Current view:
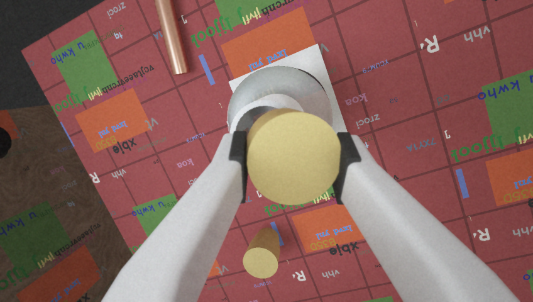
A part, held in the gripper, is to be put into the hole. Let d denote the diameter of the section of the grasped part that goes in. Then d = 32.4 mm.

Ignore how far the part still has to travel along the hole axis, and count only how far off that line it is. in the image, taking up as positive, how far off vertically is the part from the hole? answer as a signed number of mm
+2.2 mm
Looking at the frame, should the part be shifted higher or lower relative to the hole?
Lower
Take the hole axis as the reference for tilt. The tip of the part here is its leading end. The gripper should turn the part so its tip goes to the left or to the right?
So the tip goes to the right.
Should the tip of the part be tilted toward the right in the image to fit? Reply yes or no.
yes
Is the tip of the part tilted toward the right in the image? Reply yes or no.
no
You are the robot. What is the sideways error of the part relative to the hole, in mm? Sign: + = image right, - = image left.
+5.9 mm
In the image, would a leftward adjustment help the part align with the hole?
Yes
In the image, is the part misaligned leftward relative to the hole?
No
